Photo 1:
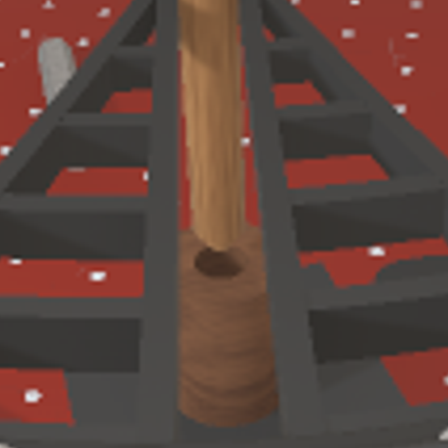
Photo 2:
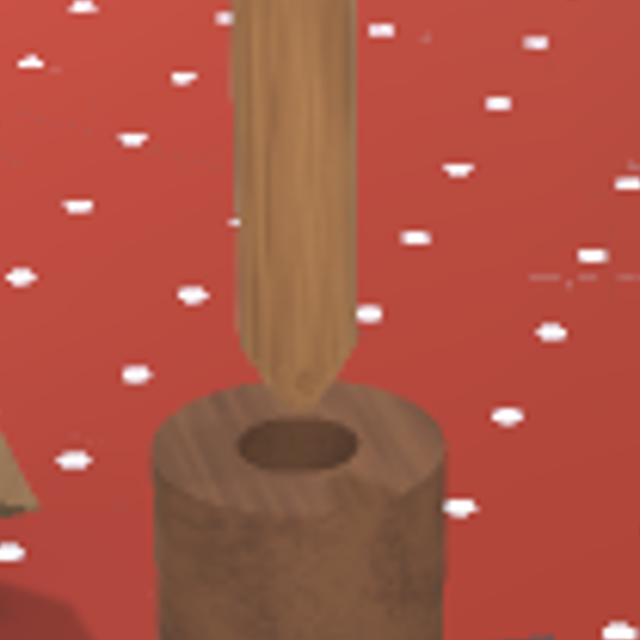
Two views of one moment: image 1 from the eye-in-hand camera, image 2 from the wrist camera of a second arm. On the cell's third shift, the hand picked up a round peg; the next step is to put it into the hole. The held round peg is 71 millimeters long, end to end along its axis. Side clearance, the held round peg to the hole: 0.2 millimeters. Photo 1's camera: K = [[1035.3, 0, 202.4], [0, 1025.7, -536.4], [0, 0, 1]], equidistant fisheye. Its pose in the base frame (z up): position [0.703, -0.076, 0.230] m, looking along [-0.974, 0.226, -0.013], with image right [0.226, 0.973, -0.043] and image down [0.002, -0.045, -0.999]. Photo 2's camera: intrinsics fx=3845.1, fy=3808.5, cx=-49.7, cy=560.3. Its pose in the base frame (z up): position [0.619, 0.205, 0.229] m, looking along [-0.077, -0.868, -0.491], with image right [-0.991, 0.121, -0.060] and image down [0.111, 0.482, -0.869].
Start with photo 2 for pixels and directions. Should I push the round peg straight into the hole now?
Yes. It's lined up and straight, so push it straight in.
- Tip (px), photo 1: (220, 246)
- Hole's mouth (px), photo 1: (221, 261)
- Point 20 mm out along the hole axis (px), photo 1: (217, 180)
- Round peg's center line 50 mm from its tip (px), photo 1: (208, 16)
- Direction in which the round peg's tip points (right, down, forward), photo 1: [0.04, 1.00, 0.01]
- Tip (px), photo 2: (299, 402)
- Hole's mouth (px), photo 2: (297, 444)
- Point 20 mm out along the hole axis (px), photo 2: (293, 204)
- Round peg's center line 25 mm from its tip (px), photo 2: (294, 95)
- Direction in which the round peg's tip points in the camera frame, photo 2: [0.06, 0.87, 0.49]
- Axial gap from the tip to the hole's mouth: 3.6 mm
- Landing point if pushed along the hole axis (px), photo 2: (300, 444)
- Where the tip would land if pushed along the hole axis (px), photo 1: (221, 260)
